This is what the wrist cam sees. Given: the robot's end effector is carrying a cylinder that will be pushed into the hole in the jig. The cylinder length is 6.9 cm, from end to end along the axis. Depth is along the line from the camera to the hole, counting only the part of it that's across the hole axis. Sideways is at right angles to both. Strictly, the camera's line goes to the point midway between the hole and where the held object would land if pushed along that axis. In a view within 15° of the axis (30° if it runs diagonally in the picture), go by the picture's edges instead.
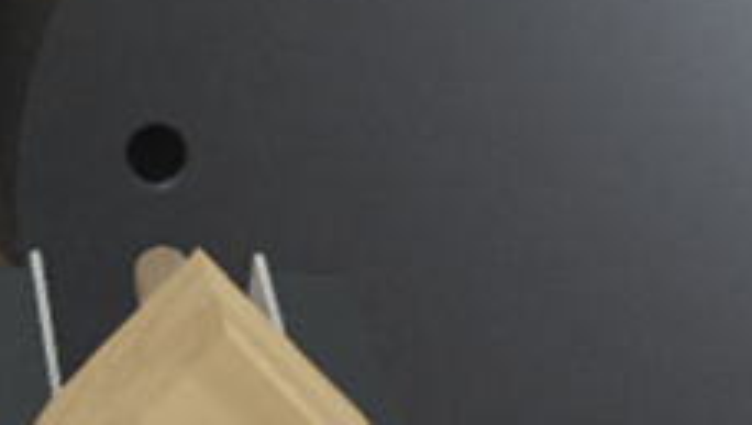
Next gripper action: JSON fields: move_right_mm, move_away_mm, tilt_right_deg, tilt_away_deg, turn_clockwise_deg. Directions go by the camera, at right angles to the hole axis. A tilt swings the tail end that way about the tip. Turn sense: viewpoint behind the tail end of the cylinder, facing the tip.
{"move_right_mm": 4.0, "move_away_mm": -2.5, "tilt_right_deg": 1, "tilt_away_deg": 10, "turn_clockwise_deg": 0}
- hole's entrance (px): (156, 156)
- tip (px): (163, 276)
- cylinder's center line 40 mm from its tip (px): (194, 392)
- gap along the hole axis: 21.4 mm
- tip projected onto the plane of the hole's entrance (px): (129, 197)
